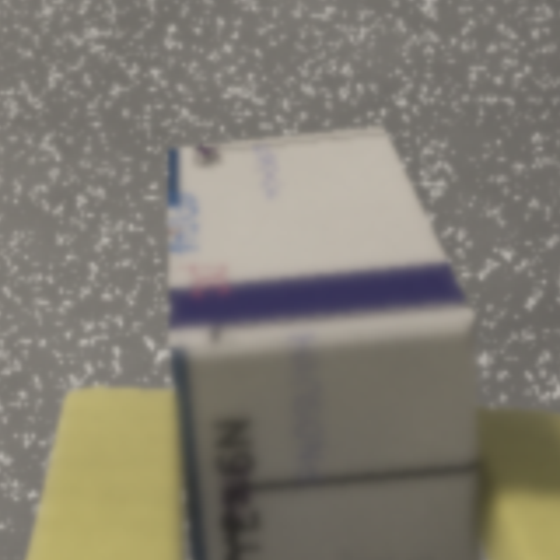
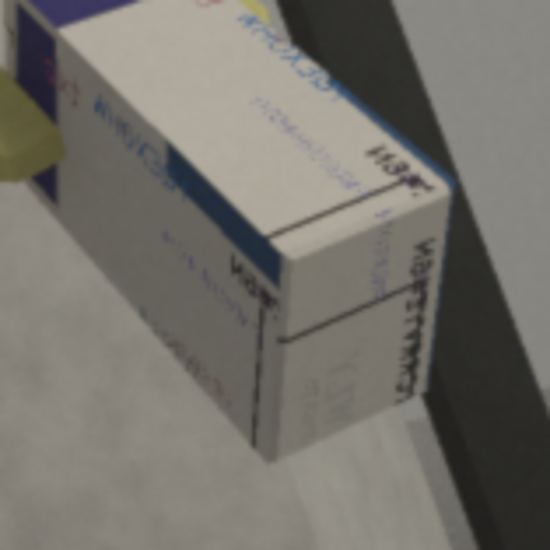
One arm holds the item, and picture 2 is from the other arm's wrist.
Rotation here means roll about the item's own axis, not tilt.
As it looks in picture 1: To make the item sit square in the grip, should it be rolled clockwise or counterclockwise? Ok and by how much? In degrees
clockwise, 9°
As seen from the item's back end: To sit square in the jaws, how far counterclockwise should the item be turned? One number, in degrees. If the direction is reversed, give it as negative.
-9
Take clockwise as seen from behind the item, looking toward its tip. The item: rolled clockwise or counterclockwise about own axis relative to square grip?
counterclockwise
